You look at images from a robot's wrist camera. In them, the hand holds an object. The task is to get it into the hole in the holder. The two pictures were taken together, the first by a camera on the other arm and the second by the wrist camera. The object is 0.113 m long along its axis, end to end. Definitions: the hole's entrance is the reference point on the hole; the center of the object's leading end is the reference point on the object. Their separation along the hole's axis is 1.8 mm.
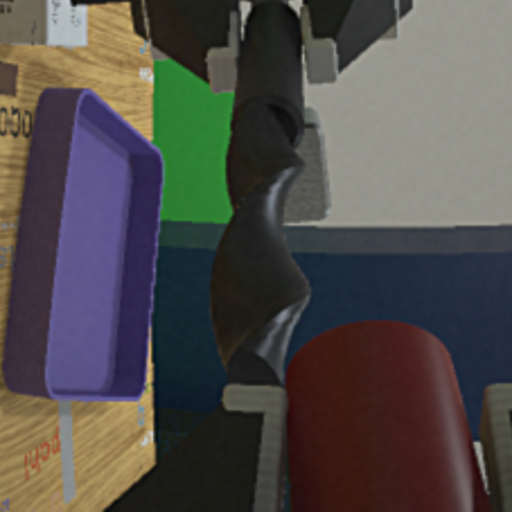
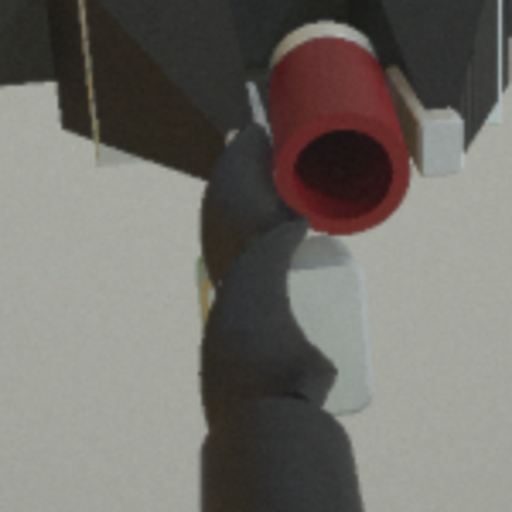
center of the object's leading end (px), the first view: (257, 390)
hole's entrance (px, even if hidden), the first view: (369, 380)
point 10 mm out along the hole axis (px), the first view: (359, 318)
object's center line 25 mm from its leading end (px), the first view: (261, 258)
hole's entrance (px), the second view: (343, 175)
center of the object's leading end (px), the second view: (249, 168)
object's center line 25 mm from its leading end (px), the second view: (257, 257)
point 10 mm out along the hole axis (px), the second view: (349, 210)
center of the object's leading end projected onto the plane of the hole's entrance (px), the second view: (249, 162)
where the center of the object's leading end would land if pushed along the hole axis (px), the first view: (257, 402)
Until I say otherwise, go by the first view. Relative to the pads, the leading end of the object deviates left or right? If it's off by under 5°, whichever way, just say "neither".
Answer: neither
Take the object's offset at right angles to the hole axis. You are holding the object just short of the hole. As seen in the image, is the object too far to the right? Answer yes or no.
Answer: No
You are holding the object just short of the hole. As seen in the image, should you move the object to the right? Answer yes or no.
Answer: Yes
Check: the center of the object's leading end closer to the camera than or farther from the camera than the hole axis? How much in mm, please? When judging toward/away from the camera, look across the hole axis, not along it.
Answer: 2.4 mm farther
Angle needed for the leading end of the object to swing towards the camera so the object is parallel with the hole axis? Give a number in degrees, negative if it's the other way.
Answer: -2
